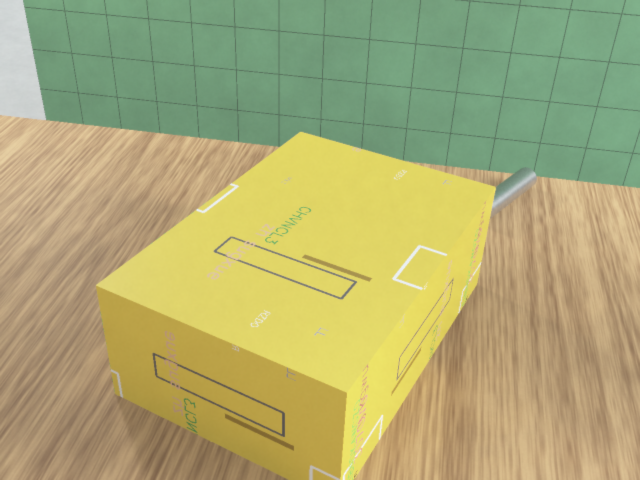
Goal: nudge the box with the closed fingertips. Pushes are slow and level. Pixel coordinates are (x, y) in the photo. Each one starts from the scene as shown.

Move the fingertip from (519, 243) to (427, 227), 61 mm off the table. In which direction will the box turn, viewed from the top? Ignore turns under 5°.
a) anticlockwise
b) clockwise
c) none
a

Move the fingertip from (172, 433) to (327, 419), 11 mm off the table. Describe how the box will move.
It slides, and turns counterclockwise by about 25° (seen from above).

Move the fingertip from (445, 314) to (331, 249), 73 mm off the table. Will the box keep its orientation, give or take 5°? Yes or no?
Yes

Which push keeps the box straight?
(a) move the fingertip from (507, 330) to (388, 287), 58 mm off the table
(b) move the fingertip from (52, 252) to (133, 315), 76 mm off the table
(a)

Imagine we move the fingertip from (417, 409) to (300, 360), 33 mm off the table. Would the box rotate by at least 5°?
Yes.

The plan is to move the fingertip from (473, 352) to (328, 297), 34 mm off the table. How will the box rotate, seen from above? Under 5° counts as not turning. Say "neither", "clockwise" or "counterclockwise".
neither
